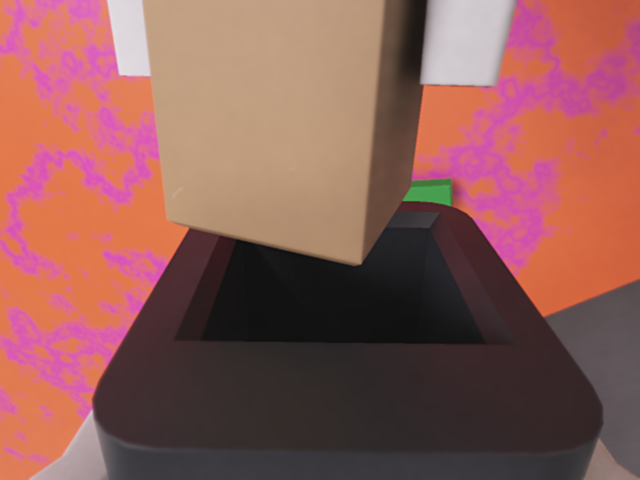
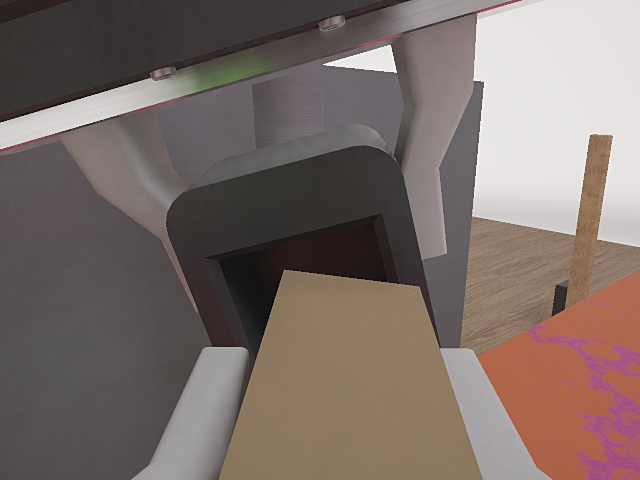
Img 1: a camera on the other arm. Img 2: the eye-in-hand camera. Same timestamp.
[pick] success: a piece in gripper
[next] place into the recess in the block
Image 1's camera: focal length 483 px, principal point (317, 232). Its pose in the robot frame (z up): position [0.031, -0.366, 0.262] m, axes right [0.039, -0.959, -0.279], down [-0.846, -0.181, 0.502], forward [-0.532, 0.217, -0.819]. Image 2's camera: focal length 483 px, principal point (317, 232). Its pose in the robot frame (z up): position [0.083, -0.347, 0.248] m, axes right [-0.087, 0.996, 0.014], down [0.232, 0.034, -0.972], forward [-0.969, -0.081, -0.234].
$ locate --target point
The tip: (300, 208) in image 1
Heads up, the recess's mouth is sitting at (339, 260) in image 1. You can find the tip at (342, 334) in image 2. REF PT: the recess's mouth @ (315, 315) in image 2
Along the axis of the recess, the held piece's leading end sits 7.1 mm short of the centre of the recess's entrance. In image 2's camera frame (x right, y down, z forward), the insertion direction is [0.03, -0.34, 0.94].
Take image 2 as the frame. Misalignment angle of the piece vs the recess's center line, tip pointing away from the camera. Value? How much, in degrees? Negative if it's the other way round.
1.0
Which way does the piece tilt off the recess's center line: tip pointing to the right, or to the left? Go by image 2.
Right
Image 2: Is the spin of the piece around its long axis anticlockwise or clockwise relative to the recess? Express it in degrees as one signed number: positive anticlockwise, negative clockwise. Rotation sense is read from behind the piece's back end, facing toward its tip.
-21.6
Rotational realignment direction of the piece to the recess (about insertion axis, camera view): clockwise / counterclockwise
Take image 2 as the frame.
counterclockwise
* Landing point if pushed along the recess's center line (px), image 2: (342, 315)
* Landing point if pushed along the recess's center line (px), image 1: (300, 256)
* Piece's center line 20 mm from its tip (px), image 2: (341, 405)
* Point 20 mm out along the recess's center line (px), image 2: (311, 377)
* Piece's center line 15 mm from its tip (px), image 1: (303, 93)
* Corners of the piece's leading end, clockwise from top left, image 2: (289, 272), (412, 288), (392, 391), (279, 376)
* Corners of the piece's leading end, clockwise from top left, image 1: (178, 225), (264, 171), (402, 195), (354, 265)
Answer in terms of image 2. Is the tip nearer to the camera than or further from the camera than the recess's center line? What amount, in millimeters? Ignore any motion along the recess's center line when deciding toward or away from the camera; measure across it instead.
0 mm
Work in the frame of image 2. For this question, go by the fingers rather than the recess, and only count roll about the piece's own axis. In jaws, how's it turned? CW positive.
+6.1°
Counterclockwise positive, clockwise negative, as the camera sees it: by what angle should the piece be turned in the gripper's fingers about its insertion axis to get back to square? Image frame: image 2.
6.1°
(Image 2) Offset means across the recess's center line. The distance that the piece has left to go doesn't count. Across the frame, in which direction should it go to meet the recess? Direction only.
left
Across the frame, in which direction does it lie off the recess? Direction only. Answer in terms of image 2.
right
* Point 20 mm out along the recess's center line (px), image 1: (344, 112)
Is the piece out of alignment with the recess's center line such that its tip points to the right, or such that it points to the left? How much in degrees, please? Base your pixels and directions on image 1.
Left, 1.4°
